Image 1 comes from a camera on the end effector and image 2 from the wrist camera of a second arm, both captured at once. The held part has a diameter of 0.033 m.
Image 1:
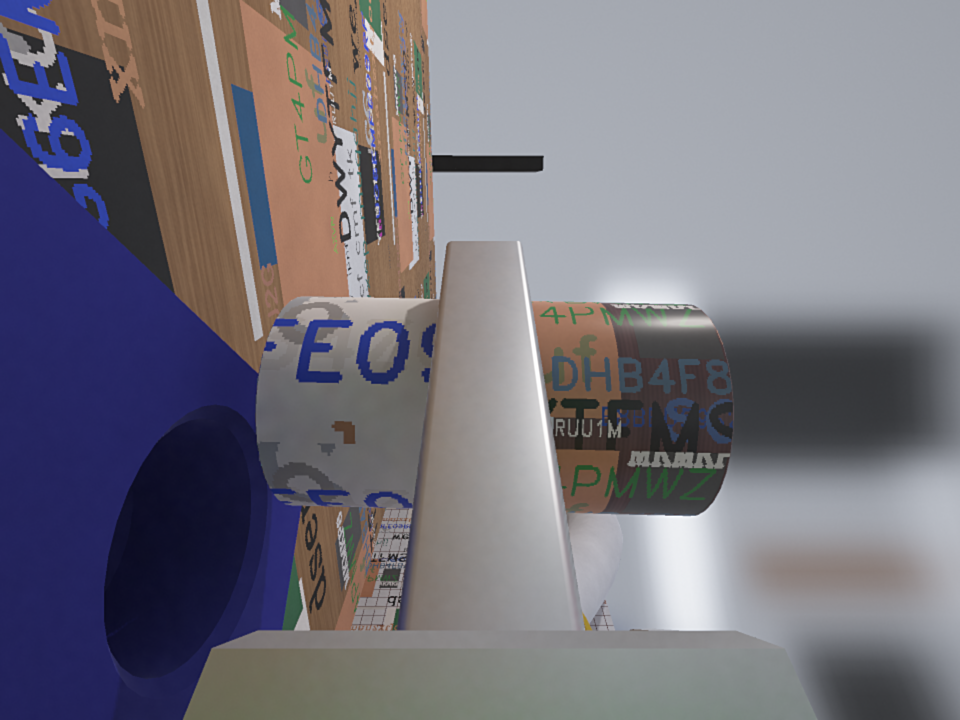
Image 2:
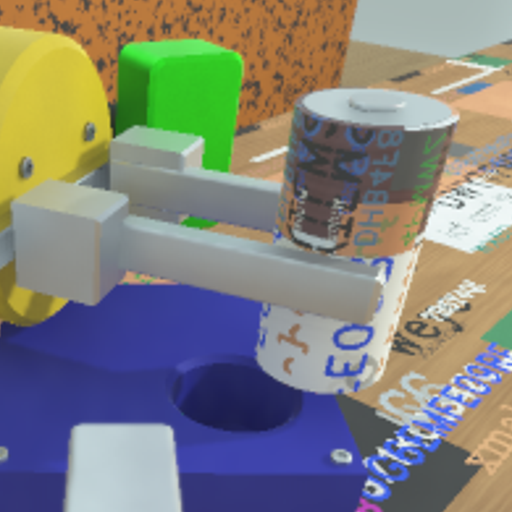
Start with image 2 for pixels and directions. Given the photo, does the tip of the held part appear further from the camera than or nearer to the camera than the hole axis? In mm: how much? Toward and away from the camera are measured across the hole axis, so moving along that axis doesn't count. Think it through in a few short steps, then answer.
Image 2: tip at (318, 359), hole at (233, 390)
Image 1: tip at (303, 398), hole at (208, 536)
Let g be the gap along the axis, d the offset away from image 2's camera, and s the offset to the right in image 2
s ≈ 20.1 mm
In image 2 it looks 11.2 mm out along the axis: 0.83 g + 0.55 d - 0.03 s = 11.2
In image 1 it looks 9.8 mm out along the axis: 0.88 g - 0.44 d + 0.18 s = 9.8
Solving: g = 10.1 mm, d = 6.2 mm
So: further, 6.2 mm

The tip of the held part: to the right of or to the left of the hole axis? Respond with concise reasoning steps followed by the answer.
Tip at (318, 359), hole at (233, 390)
Gap along the axis ≈ 10.2 mm
Pushed straight in, it lands at (310, 391)
Its miss has a component of 75.2 px to the right
Scale that way ≈ 3.73 px/mm
Offset = 75.2 / 3.73 = 20.2 mm
So: right

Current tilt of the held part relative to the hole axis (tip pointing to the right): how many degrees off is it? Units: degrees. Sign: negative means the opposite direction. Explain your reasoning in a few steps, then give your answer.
Tip at (318, 359)
50 mm back along its center line: (363, 161)
If it were straight, that would be at (369, 161)
The difference has a component of 6.4 px to the left
At about 4.77 px/mm, that's 6.4 / 4.77 = 1.3 mm
Its rear end leans asin(1.3 / 50) = 1° that way, so its tip points to the right
So: 1
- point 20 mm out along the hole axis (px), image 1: (348, 537)
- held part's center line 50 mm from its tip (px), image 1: (613, 406)
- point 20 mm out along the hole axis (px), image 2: (244, 324)
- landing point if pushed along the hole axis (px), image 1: (240, 398)

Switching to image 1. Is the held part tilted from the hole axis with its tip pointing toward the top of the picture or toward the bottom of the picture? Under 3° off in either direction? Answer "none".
none

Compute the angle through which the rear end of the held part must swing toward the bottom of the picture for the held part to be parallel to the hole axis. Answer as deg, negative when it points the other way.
-1
